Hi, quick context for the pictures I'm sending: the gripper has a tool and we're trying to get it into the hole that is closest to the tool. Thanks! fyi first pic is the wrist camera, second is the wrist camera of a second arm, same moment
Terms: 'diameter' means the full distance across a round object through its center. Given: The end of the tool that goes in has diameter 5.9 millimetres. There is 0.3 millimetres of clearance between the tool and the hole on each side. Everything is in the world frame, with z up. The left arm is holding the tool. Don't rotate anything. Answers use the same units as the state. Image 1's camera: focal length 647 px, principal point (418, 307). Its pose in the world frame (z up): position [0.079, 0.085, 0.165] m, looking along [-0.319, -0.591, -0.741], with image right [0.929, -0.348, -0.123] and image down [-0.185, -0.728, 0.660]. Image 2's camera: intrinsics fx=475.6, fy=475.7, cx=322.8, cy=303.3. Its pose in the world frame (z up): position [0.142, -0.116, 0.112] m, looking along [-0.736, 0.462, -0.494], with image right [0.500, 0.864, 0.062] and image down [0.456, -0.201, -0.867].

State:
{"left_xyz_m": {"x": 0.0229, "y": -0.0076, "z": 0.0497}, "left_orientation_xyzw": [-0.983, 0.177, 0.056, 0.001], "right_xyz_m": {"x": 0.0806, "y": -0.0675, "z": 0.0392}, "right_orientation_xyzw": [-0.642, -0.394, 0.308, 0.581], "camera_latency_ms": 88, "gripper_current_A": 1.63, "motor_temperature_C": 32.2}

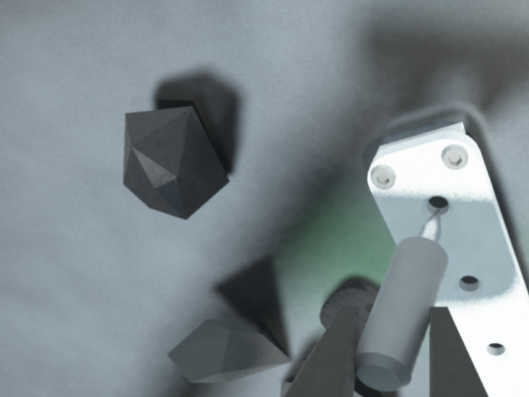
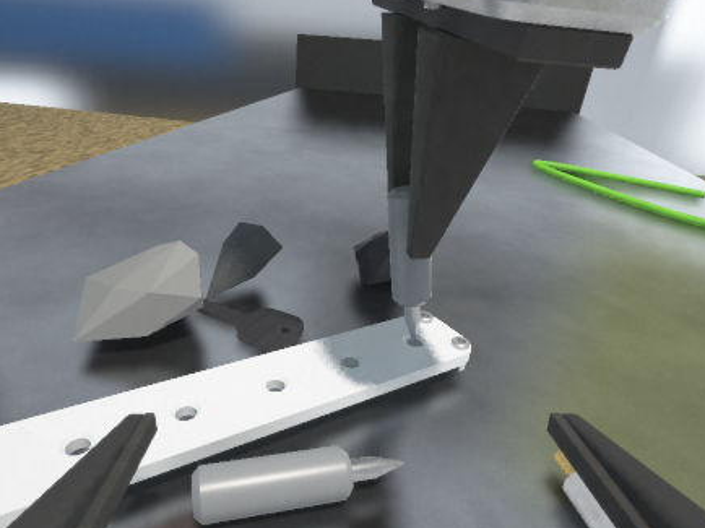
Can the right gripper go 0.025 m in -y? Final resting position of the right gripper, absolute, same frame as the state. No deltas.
{"x": 0.0806, "y": -0.0925, "z": 0.0392}
